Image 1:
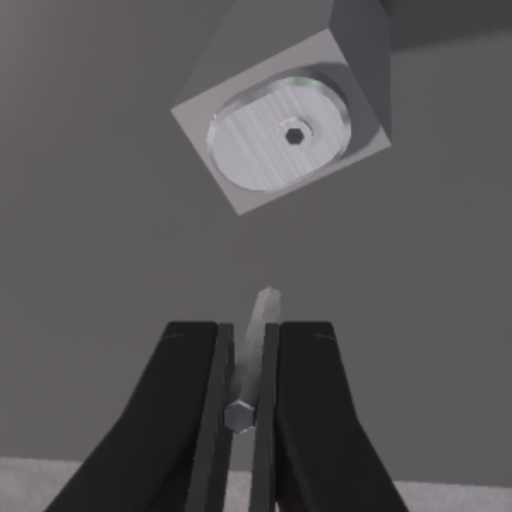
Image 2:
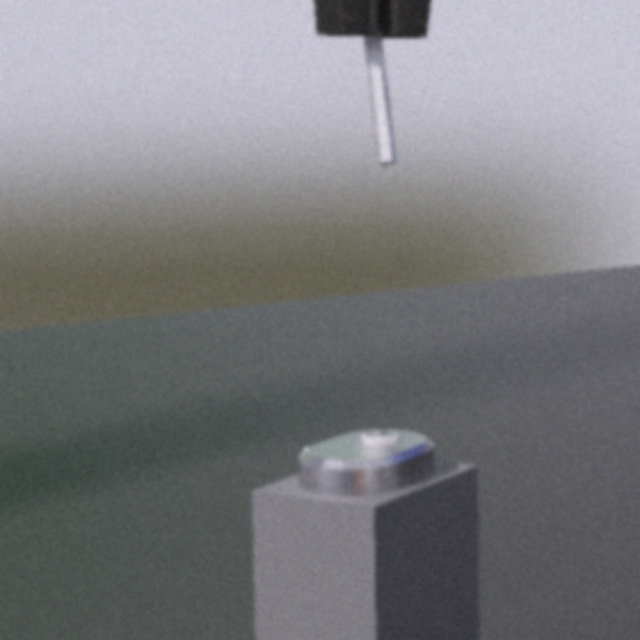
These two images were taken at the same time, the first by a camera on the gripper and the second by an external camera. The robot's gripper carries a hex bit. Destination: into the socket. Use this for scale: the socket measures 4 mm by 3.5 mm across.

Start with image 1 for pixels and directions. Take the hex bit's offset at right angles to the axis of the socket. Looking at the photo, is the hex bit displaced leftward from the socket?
No
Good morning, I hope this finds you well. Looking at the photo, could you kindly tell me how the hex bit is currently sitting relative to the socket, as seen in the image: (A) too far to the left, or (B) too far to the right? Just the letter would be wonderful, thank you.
B
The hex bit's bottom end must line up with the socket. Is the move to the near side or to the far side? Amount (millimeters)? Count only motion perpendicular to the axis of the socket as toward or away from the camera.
2.1 mm to the near side
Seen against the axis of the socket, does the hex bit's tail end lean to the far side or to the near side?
Near side
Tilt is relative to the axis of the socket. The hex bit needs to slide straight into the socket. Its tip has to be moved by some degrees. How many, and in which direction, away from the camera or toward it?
17 degrees, toward the camera.
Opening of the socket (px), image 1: (294, 136)
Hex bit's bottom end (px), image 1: (270, 298)
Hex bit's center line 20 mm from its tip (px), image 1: (257, 347)
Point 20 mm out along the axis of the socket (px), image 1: (284, 181)
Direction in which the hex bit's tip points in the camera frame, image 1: [0.03, -0.20, 0.98]
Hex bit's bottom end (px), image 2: (387, 163)
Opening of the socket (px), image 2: (379, 433)
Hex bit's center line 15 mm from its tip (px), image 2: (378, 87)
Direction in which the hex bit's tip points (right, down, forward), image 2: [0.13, 0.98, -0.16]
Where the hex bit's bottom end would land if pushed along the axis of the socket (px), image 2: (391, 434)
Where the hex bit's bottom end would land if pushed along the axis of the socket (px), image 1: (301, 147)
